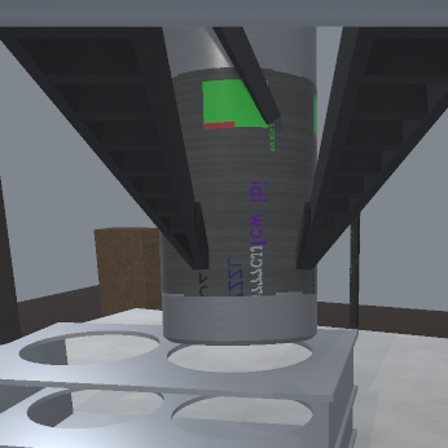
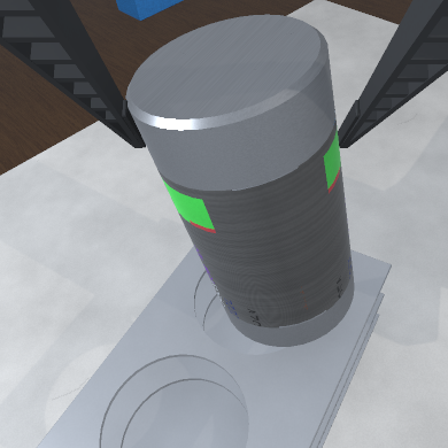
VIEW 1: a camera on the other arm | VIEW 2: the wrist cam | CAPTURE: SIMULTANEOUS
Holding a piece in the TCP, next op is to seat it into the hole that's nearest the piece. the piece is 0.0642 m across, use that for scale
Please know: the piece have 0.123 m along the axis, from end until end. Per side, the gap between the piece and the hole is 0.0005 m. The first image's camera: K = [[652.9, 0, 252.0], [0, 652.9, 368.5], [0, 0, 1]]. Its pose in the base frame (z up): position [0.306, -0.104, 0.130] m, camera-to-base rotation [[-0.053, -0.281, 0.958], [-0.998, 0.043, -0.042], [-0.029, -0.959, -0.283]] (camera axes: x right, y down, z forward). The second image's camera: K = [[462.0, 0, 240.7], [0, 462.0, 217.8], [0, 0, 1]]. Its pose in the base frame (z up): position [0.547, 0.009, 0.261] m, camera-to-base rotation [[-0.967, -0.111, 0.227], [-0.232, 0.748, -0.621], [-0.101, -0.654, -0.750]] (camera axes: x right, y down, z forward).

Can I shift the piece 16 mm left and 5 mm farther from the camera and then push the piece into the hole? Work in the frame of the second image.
Not yet. Tilt the piece's rear end 8° right and 3° closer to the camera, pivoting on its lower end. Then make that move, and slide it straight in.
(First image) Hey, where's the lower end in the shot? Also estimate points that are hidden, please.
(240, 338)
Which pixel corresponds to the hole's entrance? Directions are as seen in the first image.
(240, 351)
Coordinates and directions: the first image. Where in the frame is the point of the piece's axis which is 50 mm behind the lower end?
(238, 216)
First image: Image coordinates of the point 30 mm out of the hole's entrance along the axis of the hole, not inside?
(237, 284)
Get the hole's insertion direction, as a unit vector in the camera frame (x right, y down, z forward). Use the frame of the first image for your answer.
[0.03, 0.96, 0.28]
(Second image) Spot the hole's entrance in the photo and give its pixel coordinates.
(256, 294)
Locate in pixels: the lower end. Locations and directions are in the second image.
(287, 289)
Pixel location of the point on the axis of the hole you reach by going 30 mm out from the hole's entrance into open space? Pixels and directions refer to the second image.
(251, 261)
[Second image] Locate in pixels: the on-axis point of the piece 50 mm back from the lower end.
(268, 220)
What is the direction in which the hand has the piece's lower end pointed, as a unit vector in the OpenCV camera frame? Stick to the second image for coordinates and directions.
[0.23, 0.68, 0.70]
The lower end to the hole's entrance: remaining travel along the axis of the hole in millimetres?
10 mm
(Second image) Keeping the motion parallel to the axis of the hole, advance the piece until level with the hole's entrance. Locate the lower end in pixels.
(288, 299)
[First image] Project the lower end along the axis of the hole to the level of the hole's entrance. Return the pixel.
(241, 361)
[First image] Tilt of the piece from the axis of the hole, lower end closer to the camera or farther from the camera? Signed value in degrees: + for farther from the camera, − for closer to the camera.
-8
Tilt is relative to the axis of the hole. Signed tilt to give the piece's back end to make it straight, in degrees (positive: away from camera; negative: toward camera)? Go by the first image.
-8°
